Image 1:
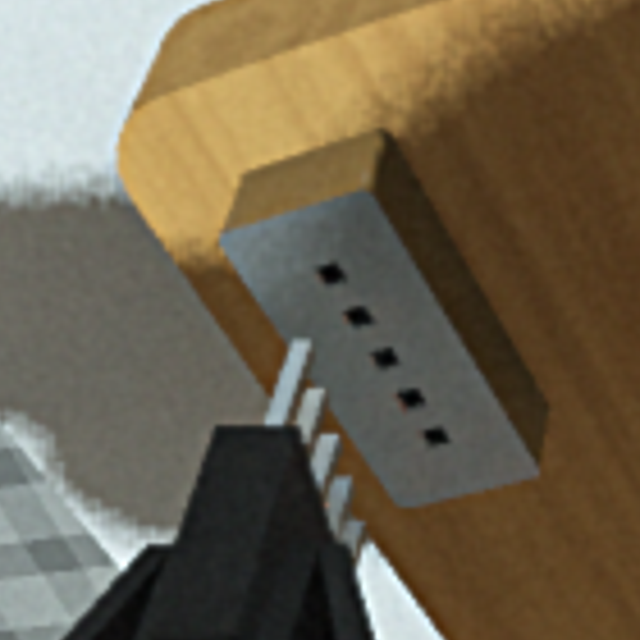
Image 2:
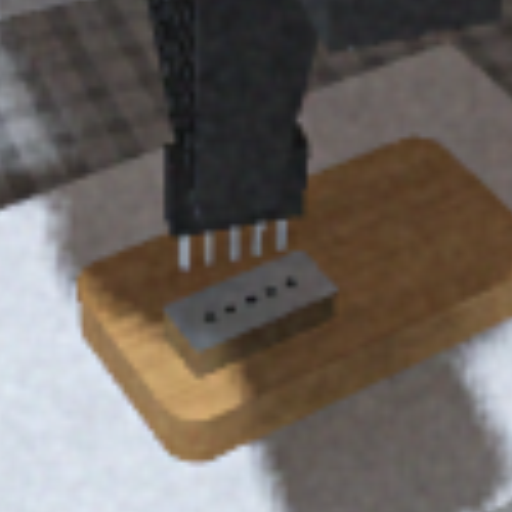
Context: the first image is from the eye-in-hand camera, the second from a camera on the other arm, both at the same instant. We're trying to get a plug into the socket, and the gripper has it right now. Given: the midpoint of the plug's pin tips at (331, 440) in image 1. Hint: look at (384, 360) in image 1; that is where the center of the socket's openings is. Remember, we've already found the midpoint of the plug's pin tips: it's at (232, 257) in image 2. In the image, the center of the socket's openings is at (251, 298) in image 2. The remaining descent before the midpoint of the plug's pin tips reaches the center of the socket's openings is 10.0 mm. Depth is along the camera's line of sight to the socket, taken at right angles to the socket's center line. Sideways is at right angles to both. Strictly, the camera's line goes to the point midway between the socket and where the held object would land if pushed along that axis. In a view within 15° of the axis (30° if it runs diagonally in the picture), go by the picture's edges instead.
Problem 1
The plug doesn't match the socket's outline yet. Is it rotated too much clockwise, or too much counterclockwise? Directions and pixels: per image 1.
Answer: It's rotated too much clockwise.
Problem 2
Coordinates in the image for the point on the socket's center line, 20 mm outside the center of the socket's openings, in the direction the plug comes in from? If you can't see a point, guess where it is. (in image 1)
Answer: (324, 616)
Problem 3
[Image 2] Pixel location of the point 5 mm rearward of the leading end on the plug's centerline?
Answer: (233, 232)
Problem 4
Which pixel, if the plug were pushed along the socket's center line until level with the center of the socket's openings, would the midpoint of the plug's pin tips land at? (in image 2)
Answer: (231, 306)
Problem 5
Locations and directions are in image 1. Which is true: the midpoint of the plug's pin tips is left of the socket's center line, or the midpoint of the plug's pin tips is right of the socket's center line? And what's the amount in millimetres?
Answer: left, 2 mm
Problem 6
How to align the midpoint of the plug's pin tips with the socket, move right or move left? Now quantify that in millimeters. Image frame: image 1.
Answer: right, 2 mm
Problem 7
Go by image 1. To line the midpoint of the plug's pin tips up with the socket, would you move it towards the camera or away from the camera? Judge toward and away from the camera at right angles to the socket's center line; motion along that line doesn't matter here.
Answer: away
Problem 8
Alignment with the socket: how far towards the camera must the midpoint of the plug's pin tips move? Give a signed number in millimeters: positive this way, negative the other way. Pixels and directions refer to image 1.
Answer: -3
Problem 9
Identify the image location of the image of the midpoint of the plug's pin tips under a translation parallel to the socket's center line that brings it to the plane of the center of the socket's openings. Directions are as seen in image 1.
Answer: (362, 320)
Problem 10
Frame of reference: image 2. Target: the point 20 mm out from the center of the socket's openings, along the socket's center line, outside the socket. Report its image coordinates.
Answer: (255, 197)
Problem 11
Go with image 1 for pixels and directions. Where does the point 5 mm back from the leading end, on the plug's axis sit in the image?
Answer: (311, 506)
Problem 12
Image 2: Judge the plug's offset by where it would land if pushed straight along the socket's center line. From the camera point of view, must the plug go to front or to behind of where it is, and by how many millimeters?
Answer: To behind, 2 mm
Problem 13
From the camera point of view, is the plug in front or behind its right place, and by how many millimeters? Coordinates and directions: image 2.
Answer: In front, 2 mm
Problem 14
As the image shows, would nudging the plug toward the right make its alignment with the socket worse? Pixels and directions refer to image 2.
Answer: No
